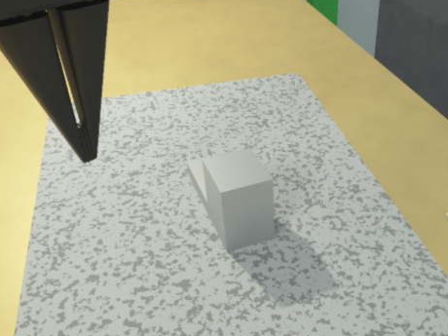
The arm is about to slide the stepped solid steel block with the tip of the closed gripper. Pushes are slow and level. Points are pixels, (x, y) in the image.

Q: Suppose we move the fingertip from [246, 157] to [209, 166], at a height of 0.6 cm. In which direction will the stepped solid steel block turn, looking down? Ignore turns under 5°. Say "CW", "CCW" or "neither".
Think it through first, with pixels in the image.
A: In the image, it goes mostly left.
The center of mass is at [233, 194]. Projected to the push's height, it's at [234, 210].
The push's line passes above the center of mass.
Pushing left, above the center of mass, turns it counterclockwise.
Answer: CCW
